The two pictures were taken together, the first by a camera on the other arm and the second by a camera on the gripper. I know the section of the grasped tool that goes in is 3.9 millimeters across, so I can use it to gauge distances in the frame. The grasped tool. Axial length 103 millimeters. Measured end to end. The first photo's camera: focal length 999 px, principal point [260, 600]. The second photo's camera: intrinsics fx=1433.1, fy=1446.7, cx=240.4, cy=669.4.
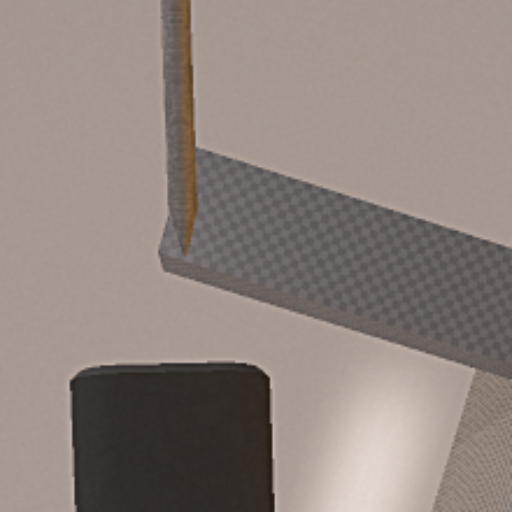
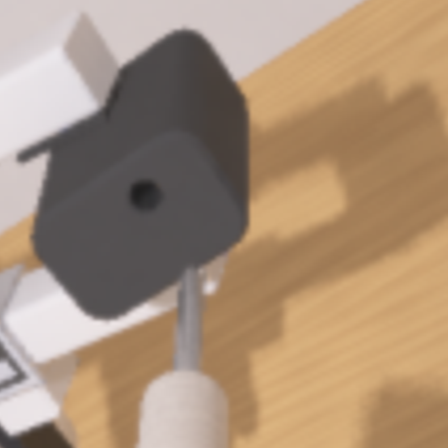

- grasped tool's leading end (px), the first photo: [184, 255]
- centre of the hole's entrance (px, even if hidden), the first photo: [141, 396]
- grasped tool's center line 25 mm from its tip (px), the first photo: [177, 66]
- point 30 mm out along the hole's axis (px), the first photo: [132, 160]
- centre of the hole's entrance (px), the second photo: [146, 197]
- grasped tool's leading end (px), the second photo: [192, 264]
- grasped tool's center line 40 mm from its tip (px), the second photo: [185, 406]
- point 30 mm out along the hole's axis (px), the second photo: [136, 286]
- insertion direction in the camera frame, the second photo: [0.00, -0.68, 0.74]
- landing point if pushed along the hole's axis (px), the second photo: [195, 208]
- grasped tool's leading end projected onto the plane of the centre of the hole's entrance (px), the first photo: [190, 402]
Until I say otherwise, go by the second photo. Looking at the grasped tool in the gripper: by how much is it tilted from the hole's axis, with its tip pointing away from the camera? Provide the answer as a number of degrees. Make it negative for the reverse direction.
0
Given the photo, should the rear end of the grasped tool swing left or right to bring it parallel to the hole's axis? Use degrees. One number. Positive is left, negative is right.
0
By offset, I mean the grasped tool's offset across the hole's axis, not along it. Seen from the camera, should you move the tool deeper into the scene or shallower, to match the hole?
Shallower
